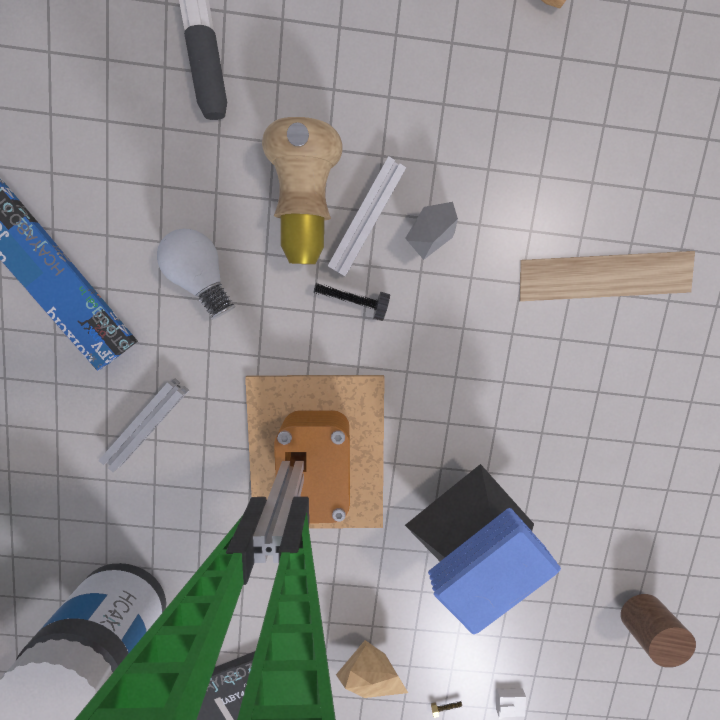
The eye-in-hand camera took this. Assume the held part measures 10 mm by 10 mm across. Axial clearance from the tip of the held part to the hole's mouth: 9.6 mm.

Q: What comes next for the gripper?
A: It's lined up and straight, so push it straight in.

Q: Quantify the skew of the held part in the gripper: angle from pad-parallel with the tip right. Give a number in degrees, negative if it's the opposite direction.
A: 0

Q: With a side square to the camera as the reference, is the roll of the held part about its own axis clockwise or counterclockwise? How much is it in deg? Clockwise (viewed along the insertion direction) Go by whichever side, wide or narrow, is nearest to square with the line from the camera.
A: counterclockwise, 18°
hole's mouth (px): [295, 462]
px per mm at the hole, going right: 2.0
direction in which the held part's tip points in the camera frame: [-0.02, -0.19, 0.98]
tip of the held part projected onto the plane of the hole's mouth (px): [295, 462]
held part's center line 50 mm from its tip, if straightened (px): [273, 533]
